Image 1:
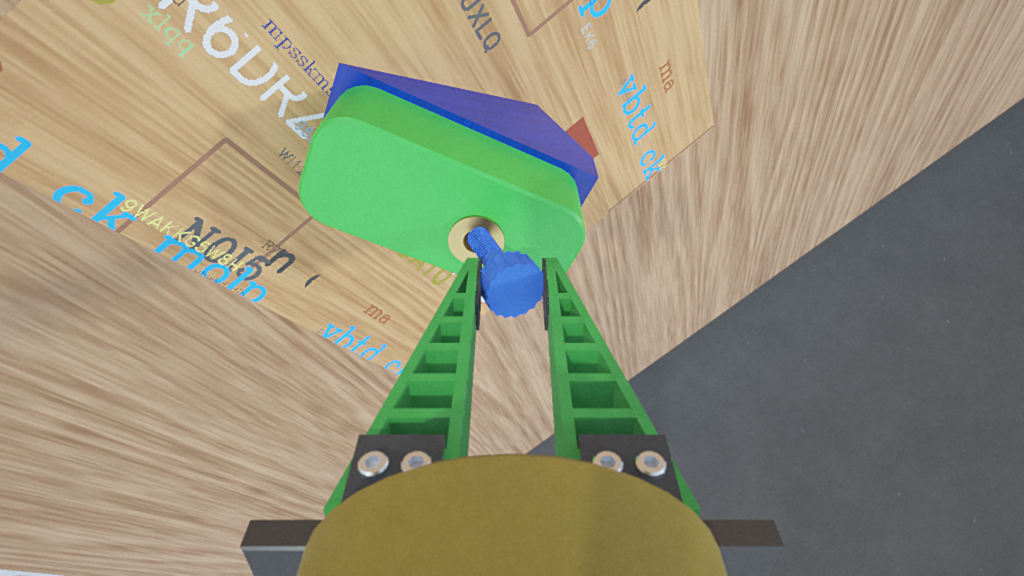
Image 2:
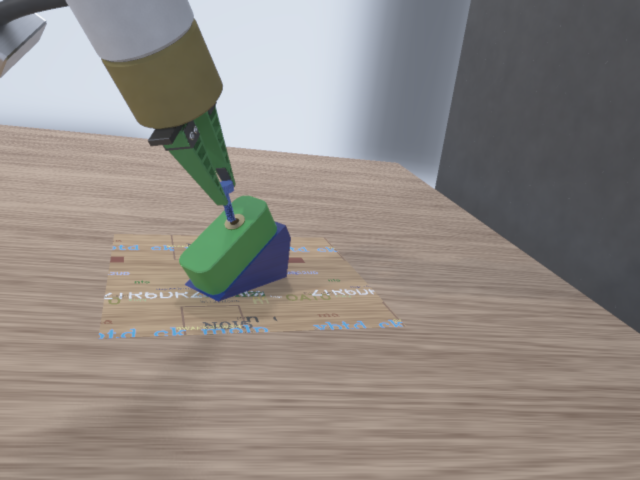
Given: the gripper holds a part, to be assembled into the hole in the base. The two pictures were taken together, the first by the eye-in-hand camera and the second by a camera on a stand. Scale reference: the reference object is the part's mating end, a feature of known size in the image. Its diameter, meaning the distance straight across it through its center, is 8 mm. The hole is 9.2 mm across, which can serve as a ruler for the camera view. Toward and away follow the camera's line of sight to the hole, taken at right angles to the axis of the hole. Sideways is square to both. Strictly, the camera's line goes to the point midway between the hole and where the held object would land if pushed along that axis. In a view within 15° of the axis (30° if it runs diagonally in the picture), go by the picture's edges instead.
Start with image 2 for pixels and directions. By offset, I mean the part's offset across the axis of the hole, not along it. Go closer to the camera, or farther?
Closer.
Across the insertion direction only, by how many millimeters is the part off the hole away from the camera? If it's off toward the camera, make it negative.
+2.3 mm
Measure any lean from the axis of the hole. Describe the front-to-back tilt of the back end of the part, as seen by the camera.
Leaning away from the camera
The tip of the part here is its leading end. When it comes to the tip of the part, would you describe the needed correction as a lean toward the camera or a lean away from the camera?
Away
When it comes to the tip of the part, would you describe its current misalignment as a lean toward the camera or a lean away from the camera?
Toward
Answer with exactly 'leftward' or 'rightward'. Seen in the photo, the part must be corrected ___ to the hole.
rightward
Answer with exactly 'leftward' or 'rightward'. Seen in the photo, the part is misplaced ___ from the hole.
leftward
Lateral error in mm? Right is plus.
-1.8 mm
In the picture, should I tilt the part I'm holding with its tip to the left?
No
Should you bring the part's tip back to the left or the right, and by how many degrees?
The right, 11°
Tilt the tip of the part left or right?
Right
